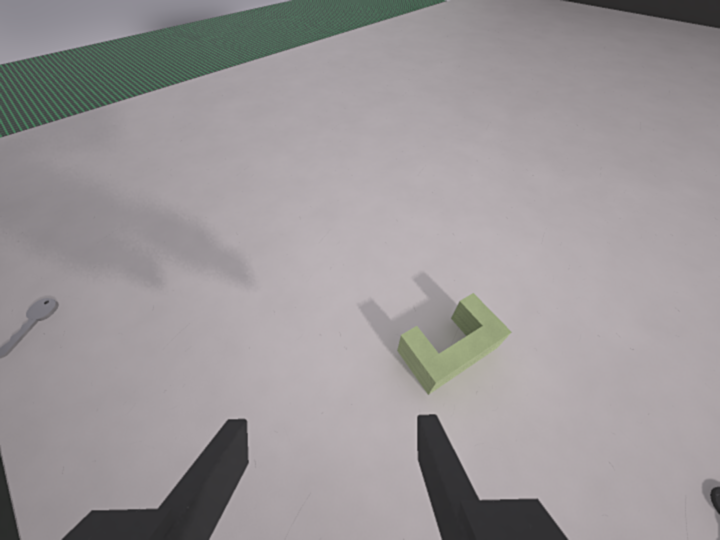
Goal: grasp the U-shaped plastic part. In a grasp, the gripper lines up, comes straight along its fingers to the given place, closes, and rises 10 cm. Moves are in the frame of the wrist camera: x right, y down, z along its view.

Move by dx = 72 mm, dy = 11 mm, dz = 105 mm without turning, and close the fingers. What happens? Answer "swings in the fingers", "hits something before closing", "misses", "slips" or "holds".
slips

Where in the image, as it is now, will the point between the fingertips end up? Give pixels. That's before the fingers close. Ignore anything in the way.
[444, 372]

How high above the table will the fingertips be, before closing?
15 mm
